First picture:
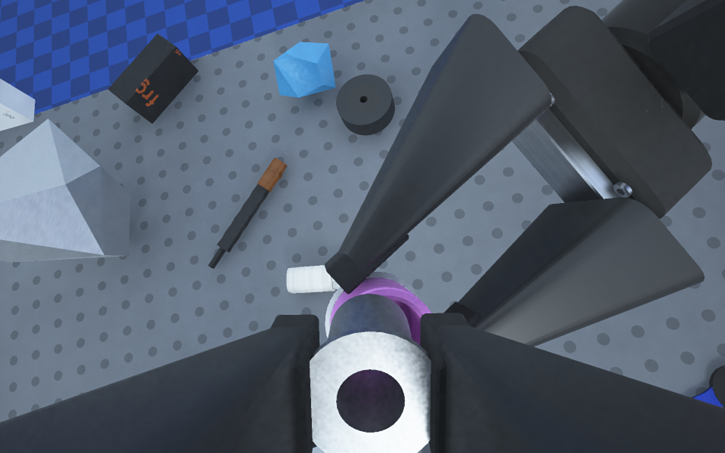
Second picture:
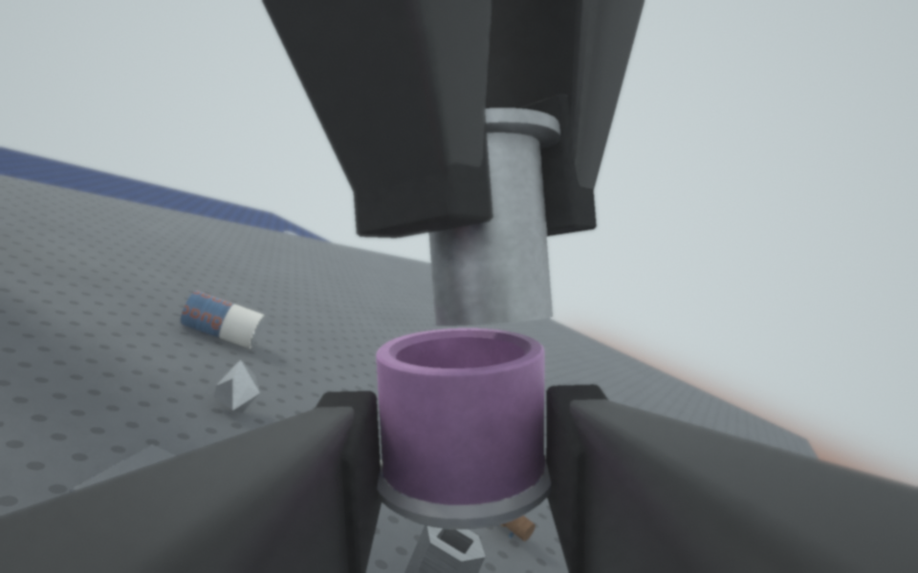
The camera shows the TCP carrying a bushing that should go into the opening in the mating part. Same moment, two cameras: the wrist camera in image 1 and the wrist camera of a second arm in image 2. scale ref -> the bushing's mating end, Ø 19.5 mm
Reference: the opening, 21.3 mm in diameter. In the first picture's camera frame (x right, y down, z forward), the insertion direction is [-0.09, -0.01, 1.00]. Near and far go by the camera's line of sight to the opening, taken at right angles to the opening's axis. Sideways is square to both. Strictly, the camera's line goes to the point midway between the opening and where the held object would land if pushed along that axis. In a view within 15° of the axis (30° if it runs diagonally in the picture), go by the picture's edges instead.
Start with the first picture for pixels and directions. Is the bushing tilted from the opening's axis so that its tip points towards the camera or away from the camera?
towards
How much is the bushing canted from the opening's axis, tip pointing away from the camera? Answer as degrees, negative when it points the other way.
-6
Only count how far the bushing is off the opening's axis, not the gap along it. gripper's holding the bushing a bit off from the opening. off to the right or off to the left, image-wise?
to the left
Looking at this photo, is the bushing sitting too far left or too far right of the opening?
It's sitting too far left.
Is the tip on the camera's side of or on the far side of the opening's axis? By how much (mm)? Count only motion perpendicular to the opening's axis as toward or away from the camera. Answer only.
camera's side, 5 mm
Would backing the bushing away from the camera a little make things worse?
No
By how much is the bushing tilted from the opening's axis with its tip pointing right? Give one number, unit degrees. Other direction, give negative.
9
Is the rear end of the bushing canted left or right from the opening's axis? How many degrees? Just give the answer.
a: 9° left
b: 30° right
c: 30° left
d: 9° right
a
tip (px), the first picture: (369, 331)
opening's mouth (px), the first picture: (386, 341)
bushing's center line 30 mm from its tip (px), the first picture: (370, 398)
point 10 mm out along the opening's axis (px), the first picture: (392, 352)
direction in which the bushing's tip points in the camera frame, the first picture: [0.01, -0.17, 0.99]
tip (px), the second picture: (494, 320)
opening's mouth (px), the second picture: (460, 347)
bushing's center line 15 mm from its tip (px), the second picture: (487, 230)
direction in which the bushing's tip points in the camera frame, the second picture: [0.08, 1.00, -0.02]
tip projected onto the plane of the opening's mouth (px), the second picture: (494, 344)
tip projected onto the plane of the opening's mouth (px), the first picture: (367, 327)
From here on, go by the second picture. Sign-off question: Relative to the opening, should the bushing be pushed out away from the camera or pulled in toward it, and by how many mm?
In toward the camera, 1 mm
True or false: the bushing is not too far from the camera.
False
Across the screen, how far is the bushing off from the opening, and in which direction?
6 mm to the right
